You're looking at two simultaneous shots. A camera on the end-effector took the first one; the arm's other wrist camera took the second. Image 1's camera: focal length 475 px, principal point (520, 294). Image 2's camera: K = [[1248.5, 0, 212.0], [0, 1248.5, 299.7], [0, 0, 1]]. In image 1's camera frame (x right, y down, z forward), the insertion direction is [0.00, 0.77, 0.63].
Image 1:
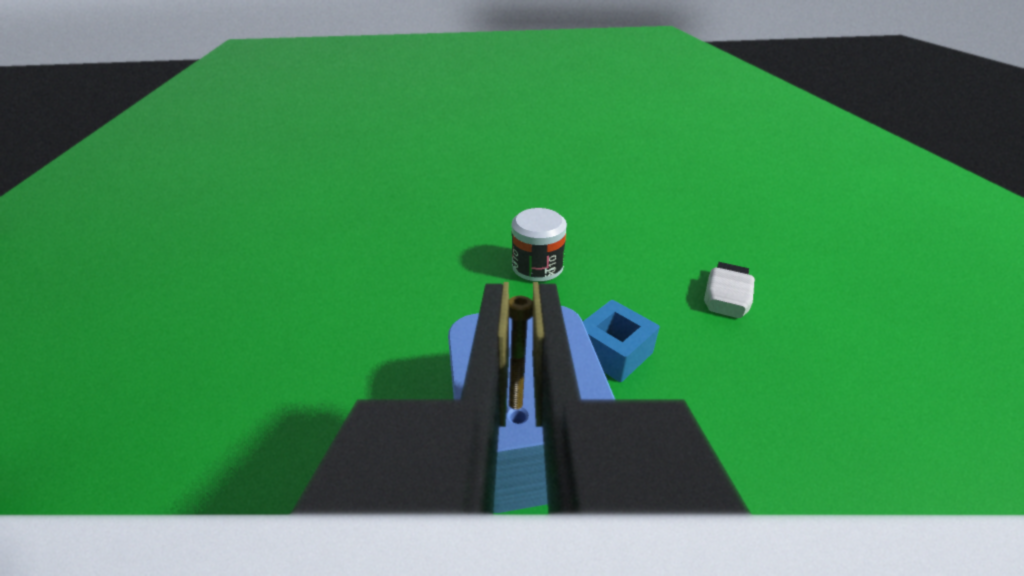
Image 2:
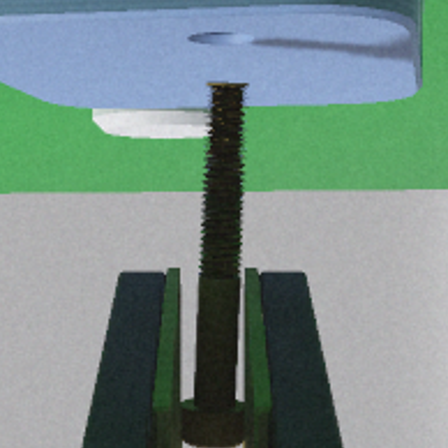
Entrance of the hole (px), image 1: (518, 415)
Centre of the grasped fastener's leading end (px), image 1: (515, 404)
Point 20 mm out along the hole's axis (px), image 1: (517, 365)
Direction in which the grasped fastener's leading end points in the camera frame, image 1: [-0.04, 0.86, 0.51]
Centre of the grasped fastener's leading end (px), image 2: (227, 82)
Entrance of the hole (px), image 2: (220, 38)
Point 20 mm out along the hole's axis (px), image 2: (220, 267)
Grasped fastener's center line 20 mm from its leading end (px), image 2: (218, 306)
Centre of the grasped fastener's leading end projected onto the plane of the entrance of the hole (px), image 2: (228, 40)
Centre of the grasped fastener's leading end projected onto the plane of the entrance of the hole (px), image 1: (515, 413)
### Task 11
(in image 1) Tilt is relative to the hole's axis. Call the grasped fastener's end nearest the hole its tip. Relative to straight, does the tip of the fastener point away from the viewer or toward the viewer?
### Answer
toward
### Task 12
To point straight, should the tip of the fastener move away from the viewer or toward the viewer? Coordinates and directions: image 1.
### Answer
away
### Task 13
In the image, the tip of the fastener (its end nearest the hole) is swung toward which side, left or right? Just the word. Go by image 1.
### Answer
left
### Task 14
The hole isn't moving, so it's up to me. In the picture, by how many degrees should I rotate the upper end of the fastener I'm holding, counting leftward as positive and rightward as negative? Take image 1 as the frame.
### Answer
2°
